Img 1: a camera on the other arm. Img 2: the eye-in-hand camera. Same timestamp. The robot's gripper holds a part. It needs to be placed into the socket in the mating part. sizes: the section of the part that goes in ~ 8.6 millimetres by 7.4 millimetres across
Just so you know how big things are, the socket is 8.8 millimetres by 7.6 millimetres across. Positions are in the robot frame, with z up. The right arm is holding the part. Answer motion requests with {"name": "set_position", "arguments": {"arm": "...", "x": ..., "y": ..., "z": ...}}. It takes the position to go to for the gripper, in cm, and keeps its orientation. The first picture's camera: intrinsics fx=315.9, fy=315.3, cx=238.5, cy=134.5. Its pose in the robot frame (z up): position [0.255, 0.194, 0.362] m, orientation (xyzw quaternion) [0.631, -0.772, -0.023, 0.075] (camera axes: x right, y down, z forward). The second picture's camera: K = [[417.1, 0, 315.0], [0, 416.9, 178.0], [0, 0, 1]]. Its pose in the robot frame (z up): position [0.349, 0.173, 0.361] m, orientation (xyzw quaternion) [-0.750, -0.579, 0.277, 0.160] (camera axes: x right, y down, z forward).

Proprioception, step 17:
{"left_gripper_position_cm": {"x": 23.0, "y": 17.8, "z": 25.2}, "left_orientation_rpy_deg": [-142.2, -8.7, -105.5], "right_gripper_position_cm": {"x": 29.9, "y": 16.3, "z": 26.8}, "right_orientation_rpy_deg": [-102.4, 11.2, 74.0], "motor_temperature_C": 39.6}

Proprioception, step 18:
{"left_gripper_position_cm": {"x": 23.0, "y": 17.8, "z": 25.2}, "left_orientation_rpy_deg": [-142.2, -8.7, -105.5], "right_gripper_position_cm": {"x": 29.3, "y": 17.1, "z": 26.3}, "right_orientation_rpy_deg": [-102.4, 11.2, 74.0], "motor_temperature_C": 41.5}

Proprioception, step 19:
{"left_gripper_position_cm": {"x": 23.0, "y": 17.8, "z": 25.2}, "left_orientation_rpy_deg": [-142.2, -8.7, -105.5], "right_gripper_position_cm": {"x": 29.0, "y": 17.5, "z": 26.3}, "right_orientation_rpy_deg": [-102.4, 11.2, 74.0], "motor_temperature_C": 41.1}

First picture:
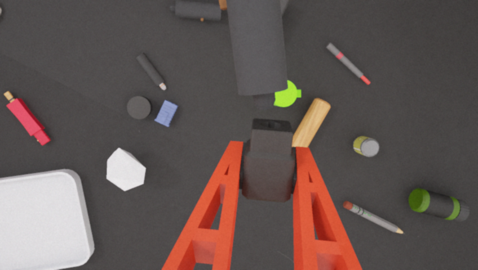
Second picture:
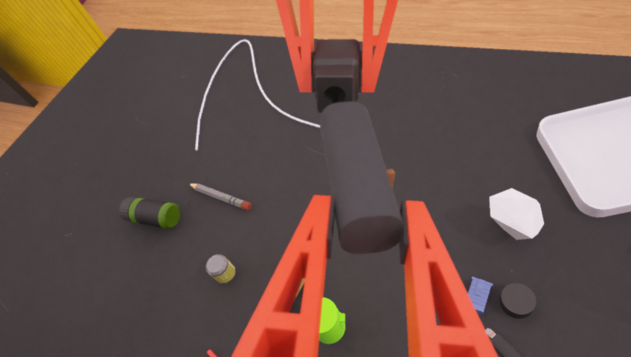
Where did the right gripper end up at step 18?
{"x": 29.3, "y": 17.1, "z": 26.3}
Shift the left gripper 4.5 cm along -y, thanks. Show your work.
Now at {"x": 23.0, "y": 17.8, "z": 25.2}
Move by {"x": 0.0, "y": -4.5, "z": 0.0}
x: 23.0 + 0.0 = 23.0
y: 17.8 - 4.5 = 13.3
z: 25.2 + 0.0 = 25.2
=> {"name": "set_position", "arguments": {"arm": "left", "x": 23.0, "y": 13.3, "z": 25.2}}
